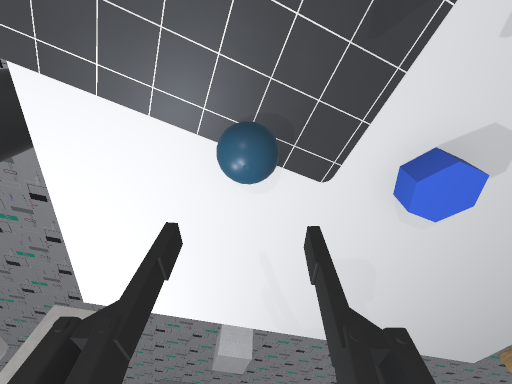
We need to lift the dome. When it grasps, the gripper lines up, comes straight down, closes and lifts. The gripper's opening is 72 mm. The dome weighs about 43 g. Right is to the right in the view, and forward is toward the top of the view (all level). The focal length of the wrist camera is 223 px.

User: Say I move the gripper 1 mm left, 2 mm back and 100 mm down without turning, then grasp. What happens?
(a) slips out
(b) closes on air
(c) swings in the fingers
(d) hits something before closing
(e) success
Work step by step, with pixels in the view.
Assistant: Open fingertips: [212, 160] and [287, 162]
Their height above the table: 22 mm
Way in: clear.
The fingers overlap it by 11 mm from their tips.
They meet a corner or a slope.
That's too steep for friction to hold.
Answer: a
